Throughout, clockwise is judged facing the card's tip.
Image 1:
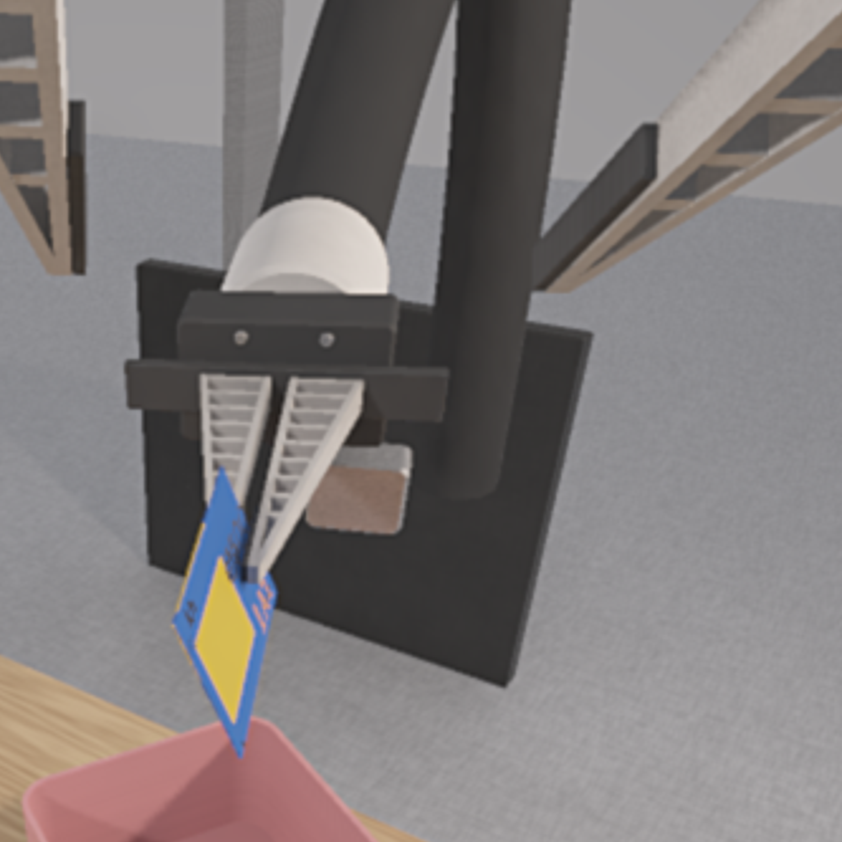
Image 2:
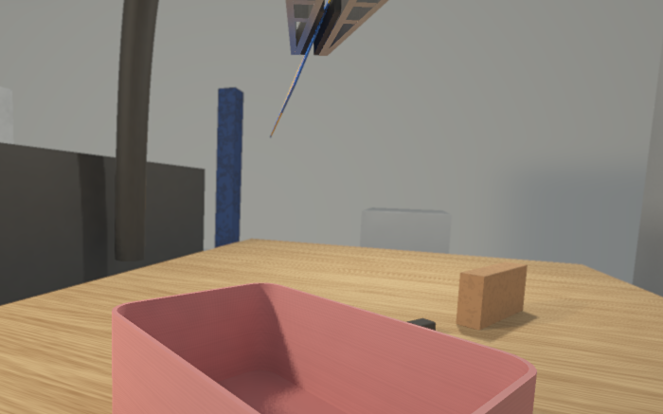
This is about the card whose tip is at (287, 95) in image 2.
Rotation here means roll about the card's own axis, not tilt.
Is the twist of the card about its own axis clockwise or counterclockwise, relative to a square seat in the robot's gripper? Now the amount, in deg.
21° counterclockwise
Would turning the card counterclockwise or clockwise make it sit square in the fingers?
clockwise
